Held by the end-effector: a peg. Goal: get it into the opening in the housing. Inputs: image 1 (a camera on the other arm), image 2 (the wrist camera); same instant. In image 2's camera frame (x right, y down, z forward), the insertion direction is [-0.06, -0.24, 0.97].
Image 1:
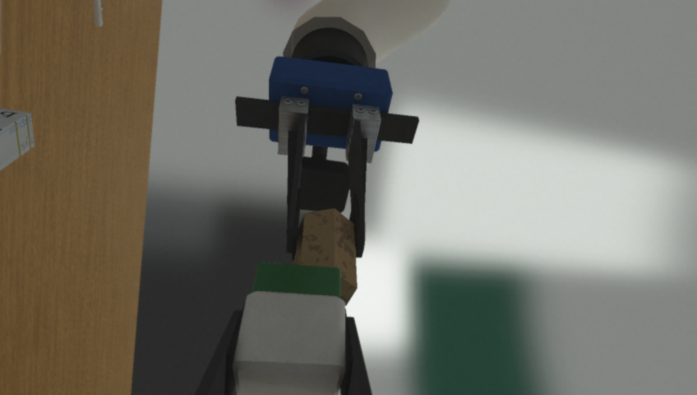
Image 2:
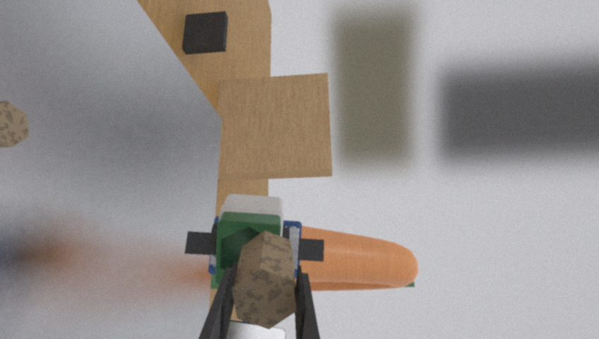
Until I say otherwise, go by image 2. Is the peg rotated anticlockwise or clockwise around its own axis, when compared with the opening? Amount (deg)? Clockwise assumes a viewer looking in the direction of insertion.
Anticlockwise, 11°
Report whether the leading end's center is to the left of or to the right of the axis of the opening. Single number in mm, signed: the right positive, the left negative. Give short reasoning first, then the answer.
Leading end at (268, 255), opening at (247, 255)
Gap along the axis ≈ 0.3 mm
Pushed straight in, it lands at (268, 255)
Its miss has a component of 21.1 px to the right
Scale that way ≈ 1.98 px/mm
Offset = 21.1 / 1.98 = 10.7 mm
Answer: 10.7
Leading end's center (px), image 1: (323, 292)
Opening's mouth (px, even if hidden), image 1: (297, 290)
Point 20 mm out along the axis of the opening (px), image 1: (301, 252)
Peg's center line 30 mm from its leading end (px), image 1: (325, 237)
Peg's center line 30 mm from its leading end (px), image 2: (265, 291)
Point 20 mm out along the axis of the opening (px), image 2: (243, 277)
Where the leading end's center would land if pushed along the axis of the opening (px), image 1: (323, 293)
